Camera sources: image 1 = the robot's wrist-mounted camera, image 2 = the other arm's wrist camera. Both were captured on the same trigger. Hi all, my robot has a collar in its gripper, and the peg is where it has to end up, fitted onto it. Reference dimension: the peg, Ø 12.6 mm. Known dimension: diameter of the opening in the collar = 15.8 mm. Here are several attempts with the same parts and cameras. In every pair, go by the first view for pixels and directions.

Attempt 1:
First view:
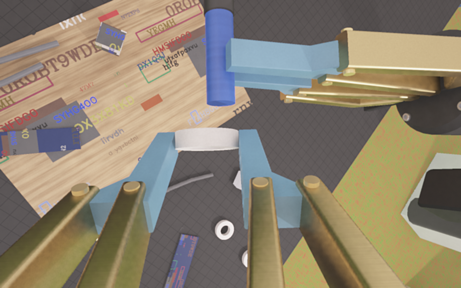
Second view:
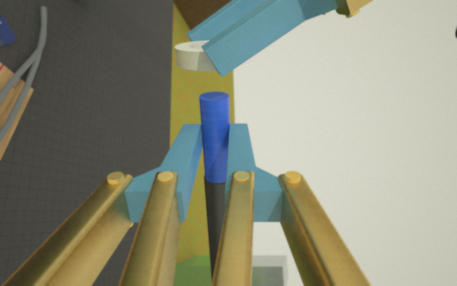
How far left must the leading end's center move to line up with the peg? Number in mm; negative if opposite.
-6.3
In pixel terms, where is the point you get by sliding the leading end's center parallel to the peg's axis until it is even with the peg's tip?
(206, 103)
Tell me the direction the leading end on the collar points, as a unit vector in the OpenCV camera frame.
[-0.03, -1.00, 0.09]

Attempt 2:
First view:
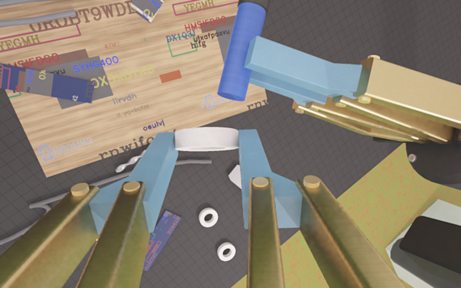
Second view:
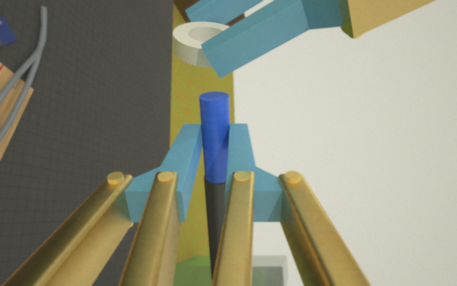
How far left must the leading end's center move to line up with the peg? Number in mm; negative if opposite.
-6.4
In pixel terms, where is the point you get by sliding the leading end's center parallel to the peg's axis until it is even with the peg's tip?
(216, 93)
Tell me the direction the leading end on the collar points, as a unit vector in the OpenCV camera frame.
[-0.03, -0.99, 0.10]

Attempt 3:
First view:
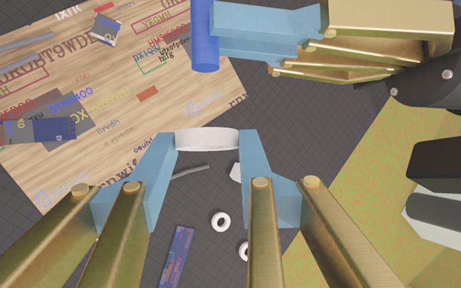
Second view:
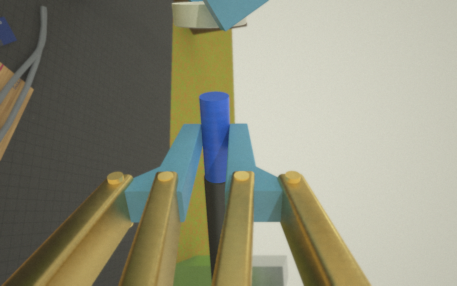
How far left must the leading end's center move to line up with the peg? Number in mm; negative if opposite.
0.0
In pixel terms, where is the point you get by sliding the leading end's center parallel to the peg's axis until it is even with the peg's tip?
(205, 68)
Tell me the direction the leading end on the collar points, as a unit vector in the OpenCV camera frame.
[-0.03, -0.99, 0.10]

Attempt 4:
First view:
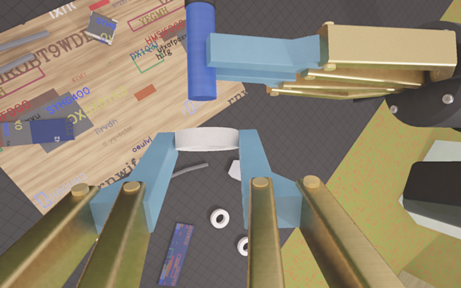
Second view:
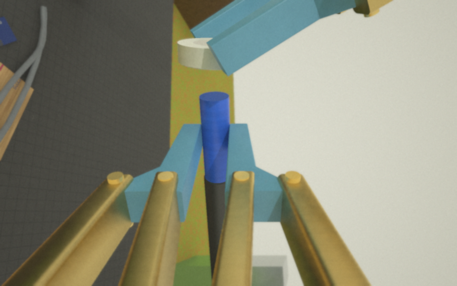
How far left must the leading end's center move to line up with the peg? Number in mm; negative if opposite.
1.6
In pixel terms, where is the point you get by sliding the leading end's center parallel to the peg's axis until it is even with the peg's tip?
(206, 98)
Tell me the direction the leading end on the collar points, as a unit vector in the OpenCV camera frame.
[-0.03, -0.99, 0.10]

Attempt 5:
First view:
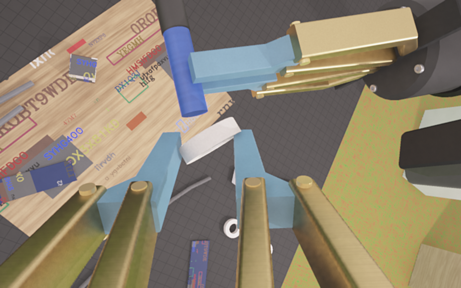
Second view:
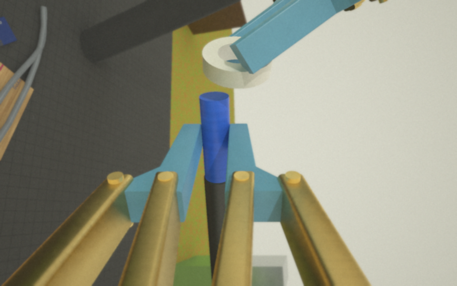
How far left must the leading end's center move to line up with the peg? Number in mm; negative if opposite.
2.8
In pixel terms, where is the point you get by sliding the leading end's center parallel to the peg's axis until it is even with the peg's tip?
(199, 108)
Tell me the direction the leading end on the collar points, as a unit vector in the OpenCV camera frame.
[-0.52, -0.85, 0.04]

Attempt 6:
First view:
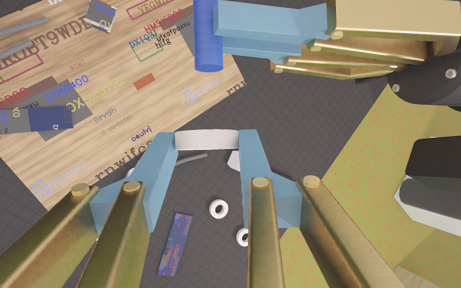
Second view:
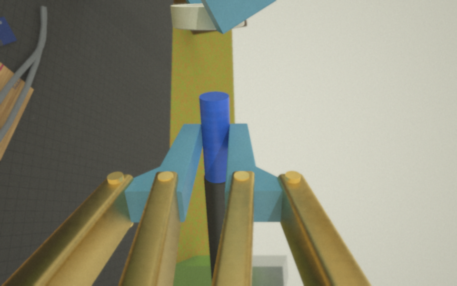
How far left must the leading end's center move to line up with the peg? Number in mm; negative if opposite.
-1.7
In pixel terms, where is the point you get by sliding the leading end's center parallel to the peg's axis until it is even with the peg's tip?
(205, 68)
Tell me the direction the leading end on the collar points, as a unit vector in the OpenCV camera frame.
[-0.03, -1.00, 0.04]
